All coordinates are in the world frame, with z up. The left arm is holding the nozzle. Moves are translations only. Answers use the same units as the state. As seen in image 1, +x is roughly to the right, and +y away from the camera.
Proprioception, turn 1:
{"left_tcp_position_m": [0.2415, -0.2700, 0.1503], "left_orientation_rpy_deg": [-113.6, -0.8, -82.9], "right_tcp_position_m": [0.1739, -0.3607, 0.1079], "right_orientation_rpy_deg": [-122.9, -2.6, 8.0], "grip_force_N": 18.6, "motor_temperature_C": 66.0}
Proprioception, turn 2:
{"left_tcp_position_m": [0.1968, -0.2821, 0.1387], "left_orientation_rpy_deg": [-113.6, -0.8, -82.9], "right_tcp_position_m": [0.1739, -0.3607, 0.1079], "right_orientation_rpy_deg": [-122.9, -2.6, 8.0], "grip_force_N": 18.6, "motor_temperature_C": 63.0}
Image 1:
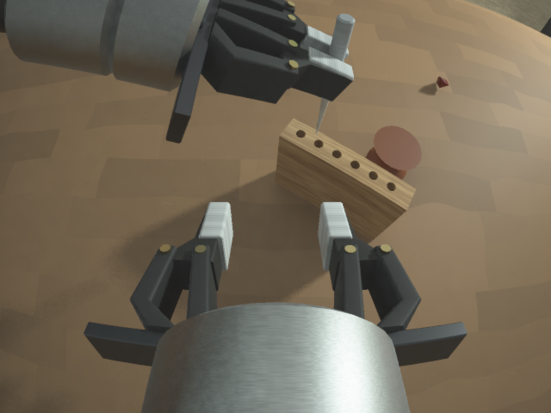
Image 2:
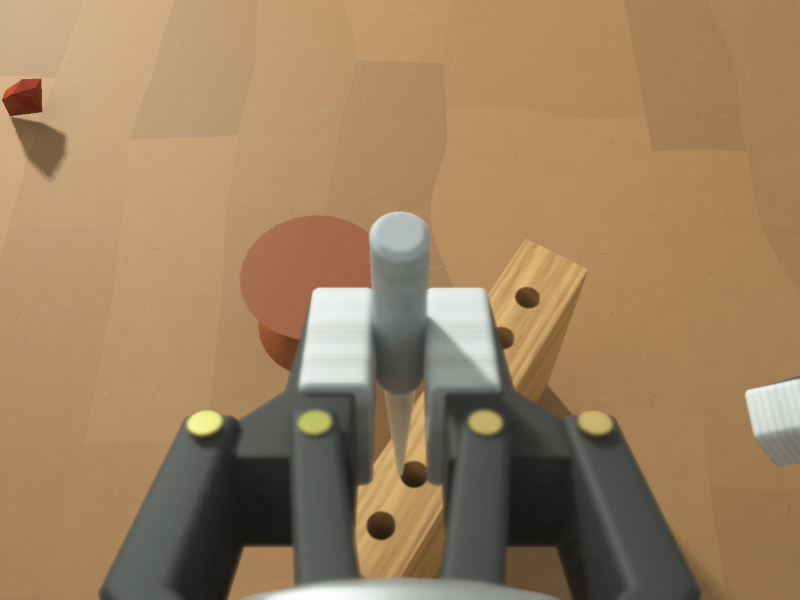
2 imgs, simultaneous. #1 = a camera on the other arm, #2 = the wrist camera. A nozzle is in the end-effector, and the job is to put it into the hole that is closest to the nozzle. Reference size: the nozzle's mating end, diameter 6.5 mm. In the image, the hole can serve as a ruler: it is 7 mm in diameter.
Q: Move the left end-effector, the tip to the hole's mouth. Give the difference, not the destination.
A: [0.0032, -0.0032, -0.0081]
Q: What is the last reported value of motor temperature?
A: 63.0 C
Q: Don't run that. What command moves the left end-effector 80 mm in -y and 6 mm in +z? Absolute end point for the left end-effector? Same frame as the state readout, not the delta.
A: [0.1968, -0.3621, 0.1447]
